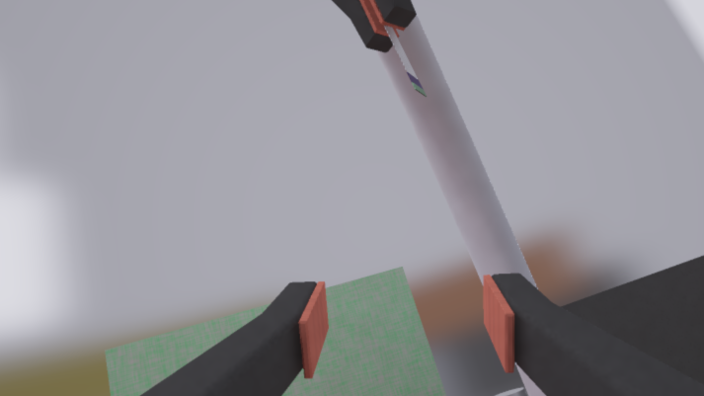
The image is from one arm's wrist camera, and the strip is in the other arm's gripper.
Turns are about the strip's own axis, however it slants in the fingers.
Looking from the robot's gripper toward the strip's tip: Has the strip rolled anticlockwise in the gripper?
Yes
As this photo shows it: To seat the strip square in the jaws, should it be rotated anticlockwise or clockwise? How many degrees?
Anticlockwise, 18°
